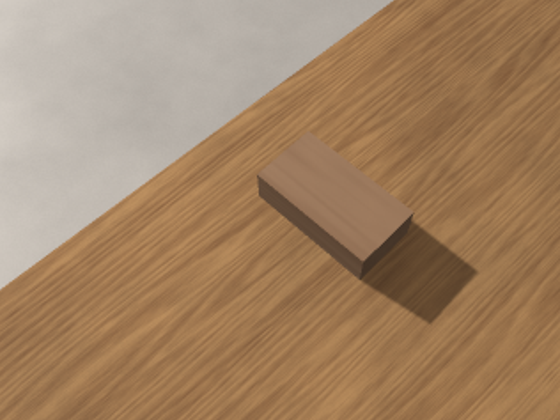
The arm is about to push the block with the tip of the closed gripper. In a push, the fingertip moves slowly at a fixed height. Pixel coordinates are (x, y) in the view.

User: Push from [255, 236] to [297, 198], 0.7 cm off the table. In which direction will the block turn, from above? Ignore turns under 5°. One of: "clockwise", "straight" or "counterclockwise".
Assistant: clockwise
